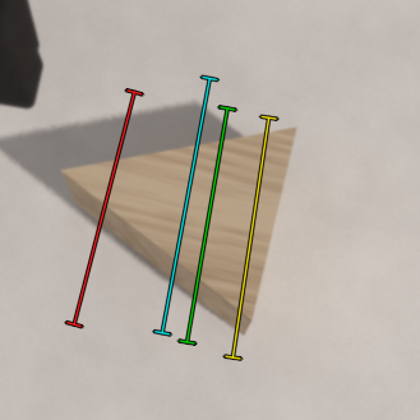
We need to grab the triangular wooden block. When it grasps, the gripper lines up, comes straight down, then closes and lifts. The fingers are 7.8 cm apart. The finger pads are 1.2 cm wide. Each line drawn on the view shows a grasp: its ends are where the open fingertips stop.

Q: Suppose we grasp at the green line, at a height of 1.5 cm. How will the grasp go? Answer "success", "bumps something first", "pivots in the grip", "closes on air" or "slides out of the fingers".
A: success
